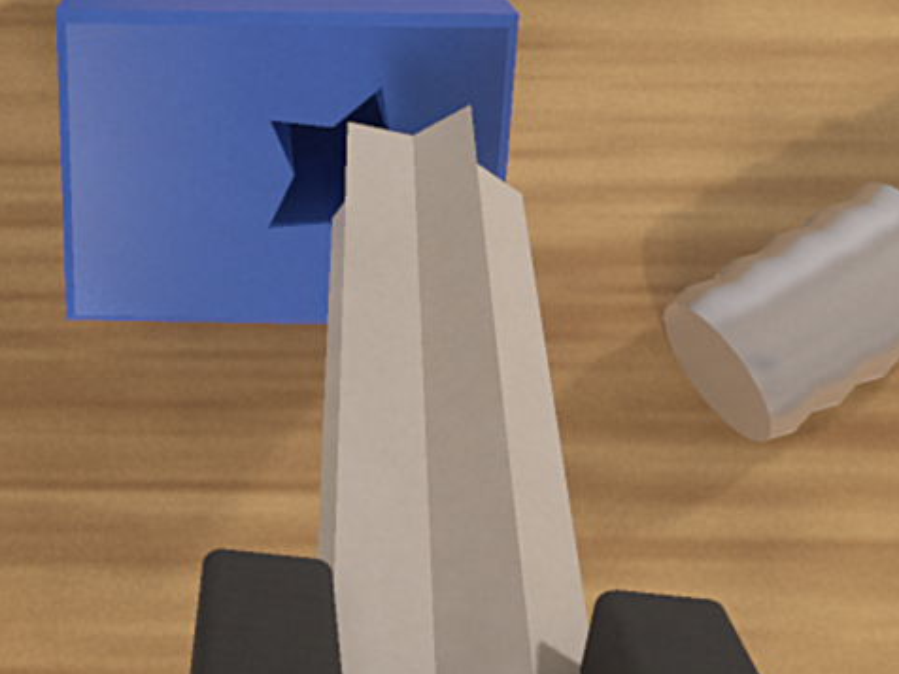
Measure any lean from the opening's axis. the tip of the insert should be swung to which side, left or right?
left
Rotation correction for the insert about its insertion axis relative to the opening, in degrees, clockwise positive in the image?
-5.5
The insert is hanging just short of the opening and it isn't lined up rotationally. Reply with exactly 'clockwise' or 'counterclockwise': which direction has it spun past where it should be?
clockwise
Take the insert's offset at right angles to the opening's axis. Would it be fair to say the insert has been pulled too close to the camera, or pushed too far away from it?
pulled
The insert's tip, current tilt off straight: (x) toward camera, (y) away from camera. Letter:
x
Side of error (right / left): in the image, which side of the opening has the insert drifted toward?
Right
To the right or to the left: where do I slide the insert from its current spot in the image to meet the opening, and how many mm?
To the left, 7.8 mm
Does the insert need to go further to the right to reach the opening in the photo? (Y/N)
N
